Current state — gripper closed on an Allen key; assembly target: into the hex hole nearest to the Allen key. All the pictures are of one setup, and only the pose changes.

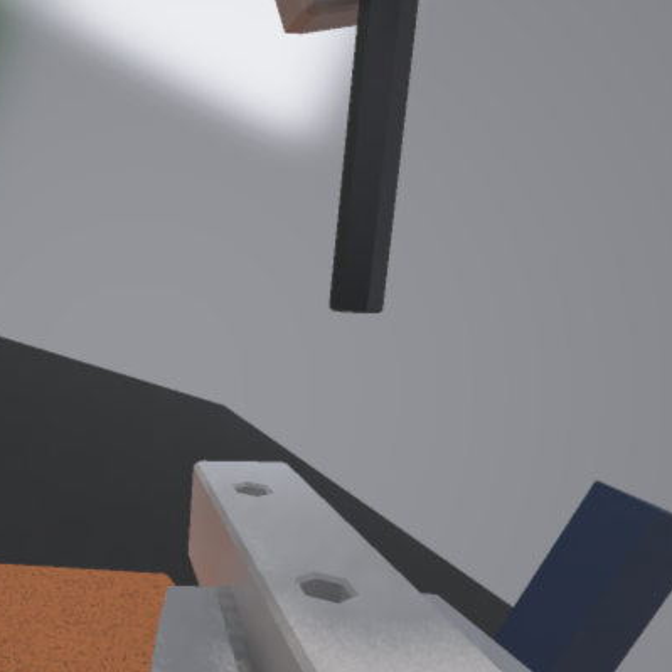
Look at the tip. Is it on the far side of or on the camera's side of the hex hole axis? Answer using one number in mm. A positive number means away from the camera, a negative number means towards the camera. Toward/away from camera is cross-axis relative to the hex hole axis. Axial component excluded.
0.0

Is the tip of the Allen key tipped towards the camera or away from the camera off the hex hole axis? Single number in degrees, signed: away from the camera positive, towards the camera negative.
0

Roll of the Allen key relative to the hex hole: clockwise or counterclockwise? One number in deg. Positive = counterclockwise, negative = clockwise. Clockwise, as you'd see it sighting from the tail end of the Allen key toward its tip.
0
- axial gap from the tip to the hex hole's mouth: 27.4 mm

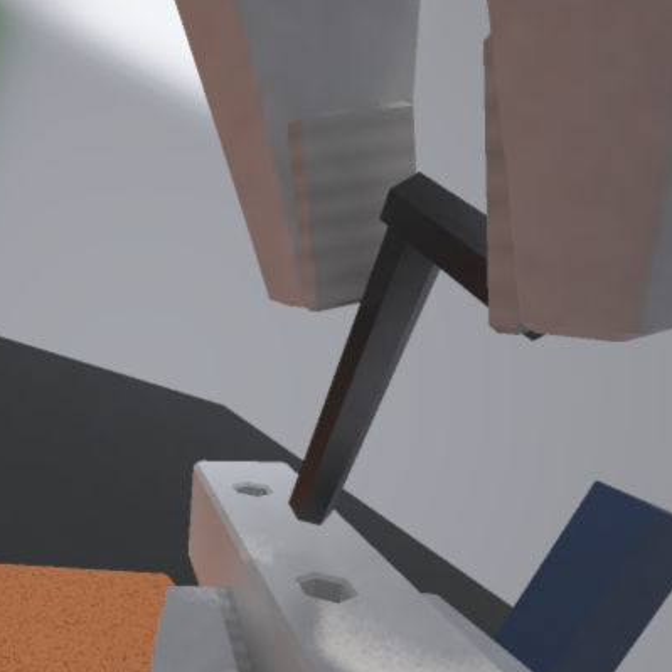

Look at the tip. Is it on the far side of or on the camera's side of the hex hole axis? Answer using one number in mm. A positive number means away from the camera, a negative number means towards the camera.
6.4

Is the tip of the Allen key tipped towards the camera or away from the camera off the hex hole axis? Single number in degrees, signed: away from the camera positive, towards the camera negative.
29

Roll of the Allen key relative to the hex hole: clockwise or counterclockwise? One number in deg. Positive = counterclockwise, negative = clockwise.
13
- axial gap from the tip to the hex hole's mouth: 5.4 mm

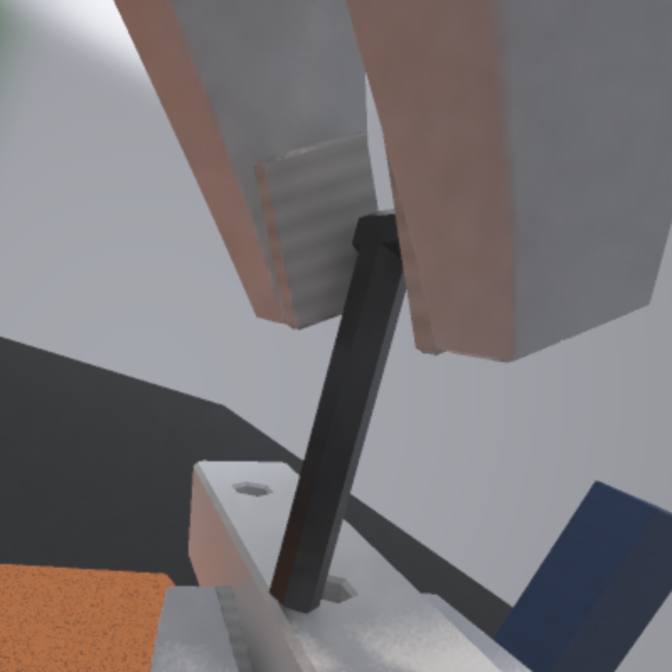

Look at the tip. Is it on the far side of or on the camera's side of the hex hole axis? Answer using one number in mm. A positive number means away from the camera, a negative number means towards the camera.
-5.3

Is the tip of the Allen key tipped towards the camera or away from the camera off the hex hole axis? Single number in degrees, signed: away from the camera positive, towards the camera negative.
-7

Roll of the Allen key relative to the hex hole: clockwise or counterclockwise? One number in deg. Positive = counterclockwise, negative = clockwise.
15
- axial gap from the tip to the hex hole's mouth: 0.5 mm
